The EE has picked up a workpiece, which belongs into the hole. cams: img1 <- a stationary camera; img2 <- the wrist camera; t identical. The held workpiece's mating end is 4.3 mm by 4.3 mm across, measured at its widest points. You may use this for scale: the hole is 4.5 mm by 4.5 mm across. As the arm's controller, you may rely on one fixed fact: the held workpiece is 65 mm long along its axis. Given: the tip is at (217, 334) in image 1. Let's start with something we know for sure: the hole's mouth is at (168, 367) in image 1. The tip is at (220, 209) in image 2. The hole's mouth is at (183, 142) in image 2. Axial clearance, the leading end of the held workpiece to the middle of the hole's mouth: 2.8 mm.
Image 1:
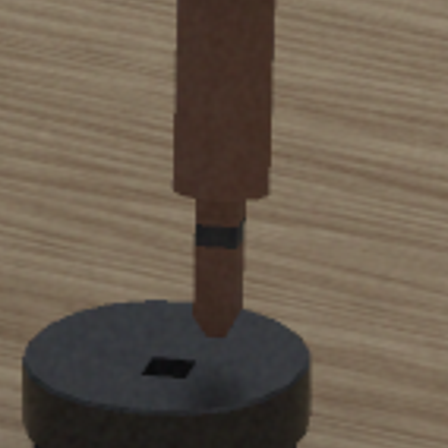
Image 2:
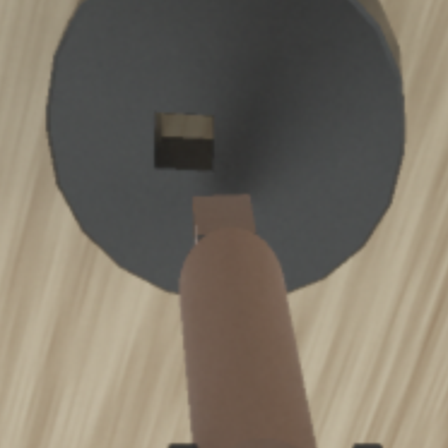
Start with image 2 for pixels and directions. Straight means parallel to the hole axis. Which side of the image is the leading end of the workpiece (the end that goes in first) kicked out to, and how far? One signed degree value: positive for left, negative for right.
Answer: 6°
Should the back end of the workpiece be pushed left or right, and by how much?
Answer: Left, 6°
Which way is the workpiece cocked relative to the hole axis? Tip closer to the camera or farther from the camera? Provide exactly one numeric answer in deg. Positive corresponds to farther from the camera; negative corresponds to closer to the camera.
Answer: +1
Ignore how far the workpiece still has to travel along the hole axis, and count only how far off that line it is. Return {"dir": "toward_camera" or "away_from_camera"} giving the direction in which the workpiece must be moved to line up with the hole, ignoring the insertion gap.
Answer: {"dir": "toward_camera"}
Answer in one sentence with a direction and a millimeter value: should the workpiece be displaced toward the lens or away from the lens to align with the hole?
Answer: It should be displaced 4 mm toward the lens.
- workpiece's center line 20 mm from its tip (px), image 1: (222, 146)
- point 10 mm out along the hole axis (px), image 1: (168, 277)
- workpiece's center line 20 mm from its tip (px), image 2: (235, 319)
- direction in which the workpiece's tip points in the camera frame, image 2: [-0.11, -0.53, 0.84]
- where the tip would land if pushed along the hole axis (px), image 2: (222, 196)
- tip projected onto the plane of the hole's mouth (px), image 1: (217, 359)
